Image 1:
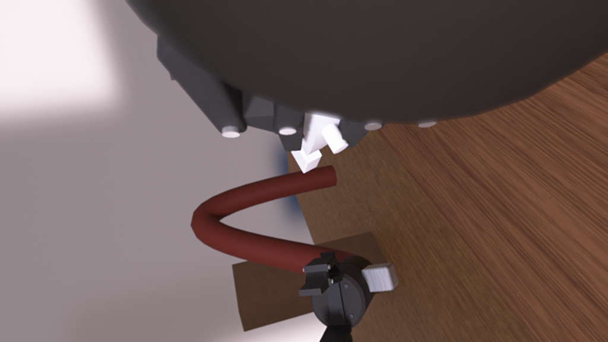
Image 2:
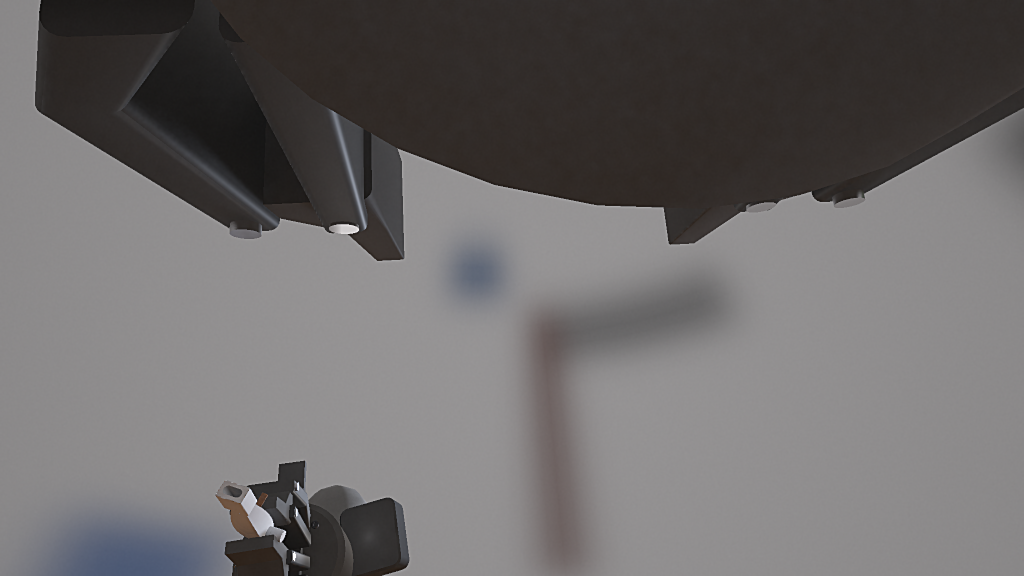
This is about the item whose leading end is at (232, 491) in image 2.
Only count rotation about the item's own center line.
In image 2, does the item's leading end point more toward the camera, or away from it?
Toward
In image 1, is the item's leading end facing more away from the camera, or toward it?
Away
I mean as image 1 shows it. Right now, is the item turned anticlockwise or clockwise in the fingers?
Anticlockwise
